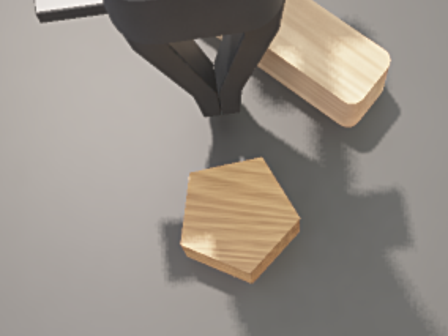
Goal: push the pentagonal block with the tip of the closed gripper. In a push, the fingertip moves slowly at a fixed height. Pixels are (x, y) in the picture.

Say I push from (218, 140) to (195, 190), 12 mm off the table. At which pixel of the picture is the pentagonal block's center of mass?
(238, 219)

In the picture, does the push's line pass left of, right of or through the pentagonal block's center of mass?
Left of it

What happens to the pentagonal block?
It slides, and turns counterclockwise by about 20° (seen from above).
